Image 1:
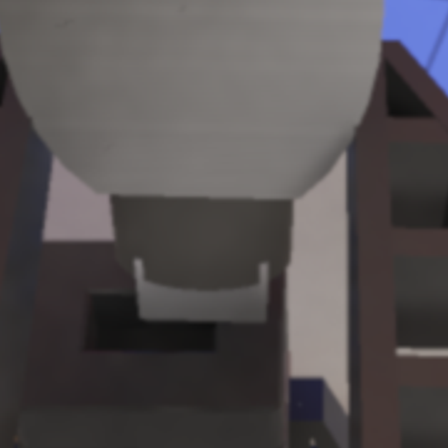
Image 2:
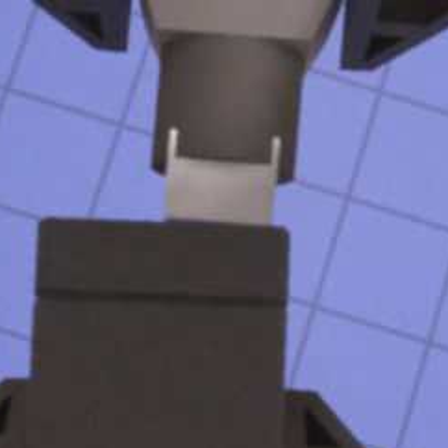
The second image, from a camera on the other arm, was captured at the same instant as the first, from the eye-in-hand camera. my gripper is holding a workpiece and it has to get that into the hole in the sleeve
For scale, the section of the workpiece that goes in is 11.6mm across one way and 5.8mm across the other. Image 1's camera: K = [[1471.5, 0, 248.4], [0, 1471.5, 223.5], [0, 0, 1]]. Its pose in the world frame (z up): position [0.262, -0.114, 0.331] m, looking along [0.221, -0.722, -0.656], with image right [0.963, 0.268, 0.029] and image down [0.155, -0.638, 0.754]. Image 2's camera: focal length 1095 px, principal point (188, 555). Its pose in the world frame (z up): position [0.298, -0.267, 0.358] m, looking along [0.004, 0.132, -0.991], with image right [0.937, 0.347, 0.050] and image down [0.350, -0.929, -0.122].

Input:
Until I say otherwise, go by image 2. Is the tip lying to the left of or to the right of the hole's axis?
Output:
Right

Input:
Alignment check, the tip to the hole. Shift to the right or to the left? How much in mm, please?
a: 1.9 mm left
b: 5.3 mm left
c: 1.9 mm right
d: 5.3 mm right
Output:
b

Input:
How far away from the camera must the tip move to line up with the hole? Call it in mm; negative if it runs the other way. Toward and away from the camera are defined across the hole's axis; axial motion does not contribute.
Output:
-0.6

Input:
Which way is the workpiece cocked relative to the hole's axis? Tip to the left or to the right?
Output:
Left
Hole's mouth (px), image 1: (150, 320)
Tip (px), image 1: (204, 296)
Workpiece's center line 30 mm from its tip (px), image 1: (197, 74)
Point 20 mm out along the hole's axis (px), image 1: (129, 186)
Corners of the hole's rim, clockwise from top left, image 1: (89, 291), (217, 292), (214, 349), (82, 348)
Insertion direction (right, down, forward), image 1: [0.04, 0.61, 0.79]
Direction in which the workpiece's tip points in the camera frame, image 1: [-0.01, 0.61, 0.80]
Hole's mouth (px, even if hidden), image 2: (167, 253)
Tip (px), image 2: (217, 230)
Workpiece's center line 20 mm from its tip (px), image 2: (233, 51)
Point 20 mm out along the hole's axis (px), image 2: (175, 73)
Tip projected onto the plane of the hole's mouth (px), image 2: (215, 257)
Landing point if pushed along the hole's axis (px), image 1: (206, 314)
